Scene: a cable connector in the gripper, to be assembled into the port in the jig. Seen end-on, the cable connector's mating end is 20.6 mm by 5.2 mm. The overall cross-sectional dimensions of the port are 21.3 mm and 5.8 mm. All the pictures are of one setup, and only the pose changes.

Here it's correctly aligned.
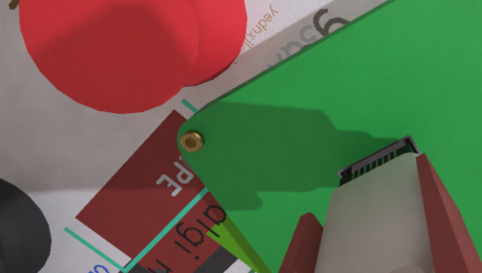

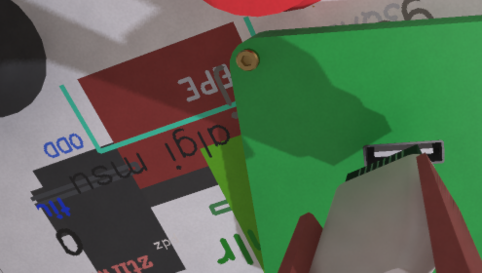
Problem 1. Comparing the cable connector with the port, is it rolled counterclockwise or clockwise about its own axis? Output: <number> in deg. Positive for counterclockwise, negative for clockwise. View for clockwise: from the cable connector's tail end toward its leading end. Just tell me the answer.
23.6
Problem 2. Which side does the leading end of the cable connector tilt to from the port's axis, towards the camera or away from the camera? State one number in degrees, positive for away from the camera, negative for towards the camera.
-0.3
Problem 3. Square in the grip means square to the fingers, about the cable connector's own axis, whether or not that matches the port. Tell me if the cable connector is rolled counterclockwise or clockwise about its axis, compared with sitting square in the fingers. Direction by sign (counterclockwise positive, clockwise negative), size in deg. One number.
-2.1
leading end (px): [386, 166]

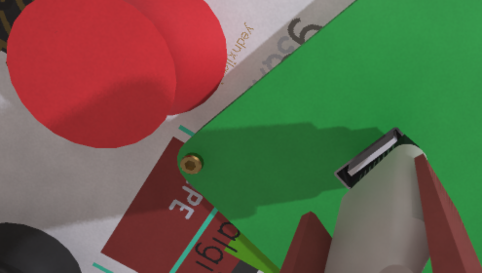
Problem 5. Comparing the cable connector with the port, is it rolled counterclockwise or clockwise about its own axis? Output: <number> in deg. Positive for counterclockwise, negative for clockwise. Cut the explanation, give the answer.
8.4
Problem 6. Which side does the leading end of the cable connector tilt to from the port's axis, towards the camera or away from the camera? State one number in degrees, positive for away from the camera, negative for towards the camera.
-2.7
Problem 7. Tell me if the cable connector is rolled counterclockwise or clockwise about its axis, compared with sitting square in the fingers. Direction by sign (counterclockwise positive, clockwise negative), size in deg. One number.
17.8
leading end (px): [384, 164]

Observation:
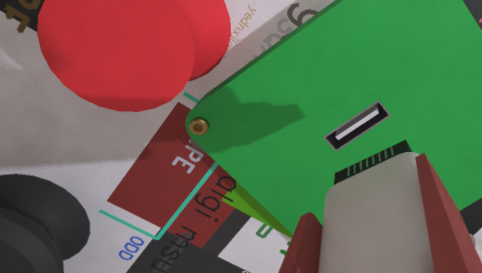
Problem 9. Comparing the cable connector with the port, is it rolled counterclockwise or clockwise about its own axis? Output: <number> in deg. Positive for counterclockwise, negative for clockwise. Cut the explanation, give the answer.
-8.3
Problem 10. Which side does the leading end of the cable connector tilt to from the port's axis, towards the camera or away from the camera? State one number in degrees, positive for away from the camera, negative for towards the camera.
-0.4
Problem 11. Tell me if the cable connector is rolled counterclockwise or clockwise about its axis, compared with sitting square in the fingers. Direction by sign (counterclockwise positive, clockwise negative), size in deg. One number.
-2.9
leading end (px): [374, 163]

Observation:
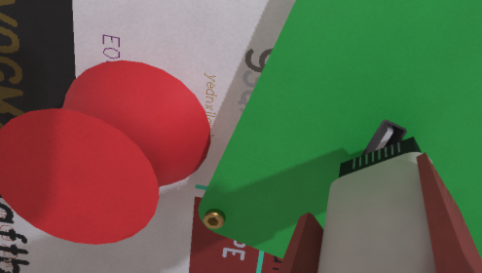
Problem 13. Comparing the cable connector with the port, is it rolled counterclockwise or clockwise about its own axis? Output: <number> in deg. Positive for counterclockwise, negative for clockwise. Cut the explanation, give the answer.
-36.8
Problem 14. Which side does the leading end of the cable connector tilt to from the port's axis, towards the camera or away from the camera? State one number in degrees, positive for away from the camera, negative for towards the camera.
-6.2
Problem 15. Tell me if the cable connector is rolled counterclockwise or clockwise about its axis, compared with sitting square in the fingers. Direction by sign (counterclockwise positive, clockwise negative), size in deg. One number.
-4.5
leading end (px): [380, 156]

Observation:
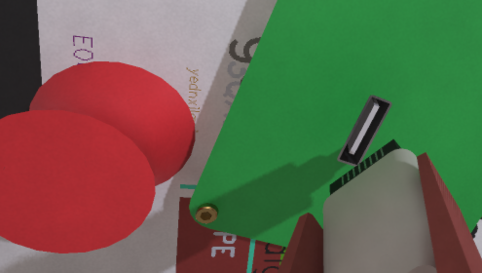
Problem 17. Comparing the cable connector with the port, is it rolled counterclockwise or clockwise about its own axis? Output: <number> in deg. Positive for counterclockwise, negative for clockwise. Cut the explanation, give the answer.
-28.3
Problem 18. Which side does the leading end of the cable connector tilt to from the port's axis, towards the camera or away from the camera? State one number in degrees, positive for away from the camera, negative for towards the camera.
2.9
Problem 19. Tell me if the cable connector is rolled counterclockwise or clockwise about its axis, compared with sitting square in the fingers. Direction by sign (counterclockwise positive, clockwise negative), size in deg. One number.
5.2
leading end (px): [367, 168]

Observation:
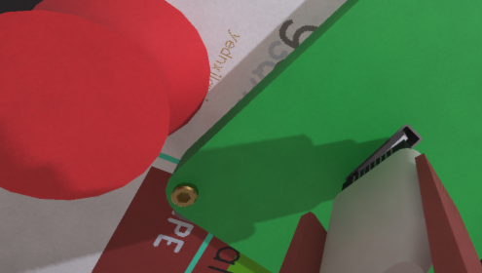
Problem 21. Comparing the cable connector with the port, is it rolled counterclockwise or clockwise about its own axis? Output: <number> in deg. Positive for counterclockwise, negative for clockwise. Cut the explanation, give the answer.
-2.9
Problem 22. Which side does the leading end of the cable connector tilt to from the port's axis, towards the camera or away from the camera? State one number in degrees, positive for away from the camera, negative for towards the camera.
6.4
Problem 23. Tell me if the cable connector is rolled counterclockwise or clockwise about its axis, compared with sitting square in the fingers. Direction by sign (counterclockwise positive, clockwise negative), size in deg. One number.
9.2
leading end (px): [379, 168]

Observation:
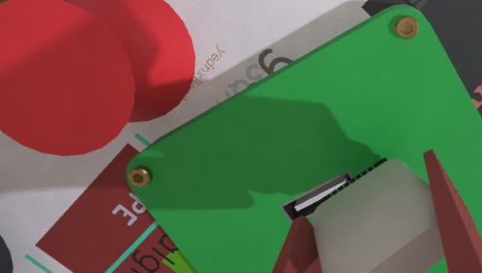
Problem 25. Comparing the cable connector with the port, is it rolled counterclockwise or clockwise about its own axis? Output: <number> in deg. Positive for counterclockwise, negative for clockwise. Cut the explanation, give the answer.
-3.3
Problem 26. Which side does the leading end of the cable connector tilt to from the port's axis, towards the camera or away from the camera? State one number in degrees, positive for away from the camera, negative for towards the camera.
16.5
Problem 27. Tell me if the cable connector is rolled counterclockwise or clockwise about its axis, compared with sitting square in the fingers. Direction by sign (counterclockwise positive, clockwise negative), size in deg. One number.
-2.6
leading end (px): [356, 186]
